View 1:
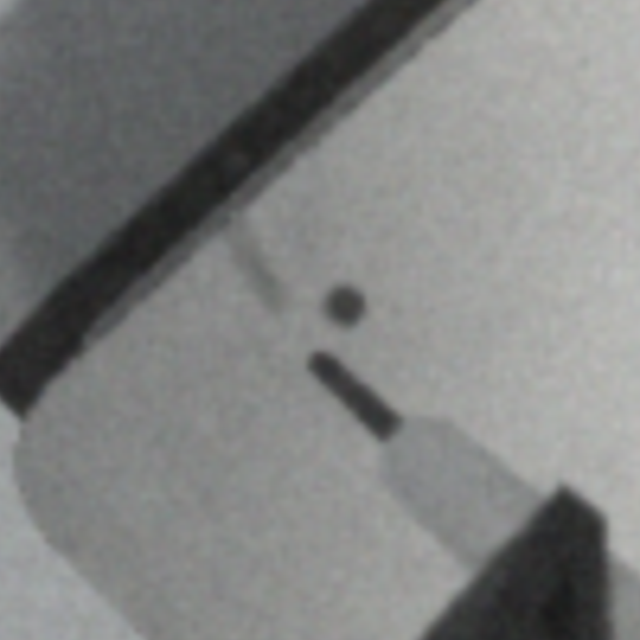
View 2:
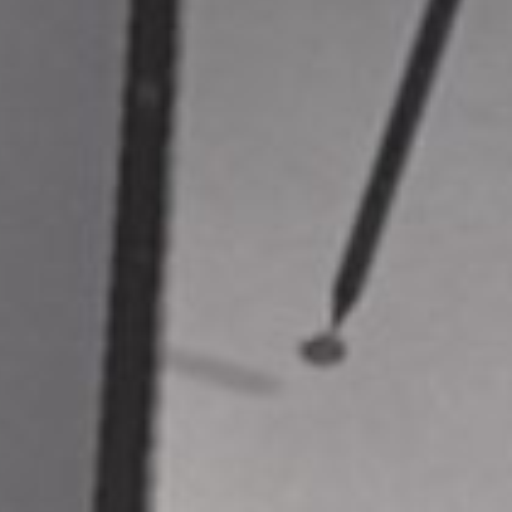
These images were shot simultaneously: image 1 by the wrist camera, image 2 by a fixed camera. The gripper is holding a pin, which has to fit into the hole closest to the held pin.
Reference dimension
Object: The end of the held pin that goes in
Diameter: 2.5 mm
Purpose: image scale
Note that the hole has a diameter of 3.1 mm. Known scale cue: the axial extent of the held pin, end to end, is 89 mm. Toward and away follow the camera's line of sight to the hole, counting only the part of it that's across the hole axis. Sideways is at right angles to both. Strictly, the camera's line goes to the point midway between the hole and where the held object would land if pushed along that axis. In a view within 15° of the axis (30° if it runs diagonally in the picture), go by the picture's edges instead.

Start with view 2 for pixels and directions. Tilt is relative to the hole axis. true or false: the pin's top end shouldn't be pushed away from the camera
true
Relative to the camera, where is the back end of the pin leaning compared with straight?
Away from the camera
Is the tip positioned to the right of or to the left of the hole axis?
right
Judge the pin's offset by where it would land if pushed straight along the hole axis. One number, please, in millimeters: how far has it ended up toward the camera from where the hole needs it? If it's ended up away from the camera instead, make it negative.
+3.3 mm
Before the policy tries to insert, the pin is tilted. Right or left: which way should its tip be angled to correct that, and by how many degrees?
Right, 10 degrees
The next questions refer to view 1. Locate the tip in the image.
[311, 355]
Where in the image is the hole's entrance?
[344, 306]
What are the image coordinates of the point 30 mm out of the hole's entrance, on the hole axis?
[294, 425]
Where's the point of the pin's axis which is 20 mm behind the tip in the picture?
[374, 413]
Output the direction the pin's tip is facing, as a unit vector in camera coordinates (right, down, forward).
[-0.38, -0.12, 0.92]
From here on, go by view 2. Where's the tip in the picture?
[333, 331]
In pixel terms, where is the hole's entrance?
[321, 348]
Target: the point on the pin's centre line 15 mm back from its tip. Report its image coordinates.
[389, 163]
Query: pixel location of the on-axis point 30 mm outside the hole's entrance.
[357, 78]
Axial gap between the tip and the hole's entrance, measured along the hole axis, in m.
0.0058 m
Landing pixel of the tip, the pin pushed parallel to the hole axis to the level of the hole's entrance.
[326, 380]
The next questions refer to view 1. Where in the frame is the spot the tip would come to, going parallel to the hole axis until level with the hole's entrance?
[320, 334]
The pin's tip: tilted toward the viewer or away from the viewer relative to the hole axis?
away
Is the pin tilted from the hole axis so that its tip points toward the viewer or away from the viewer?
away
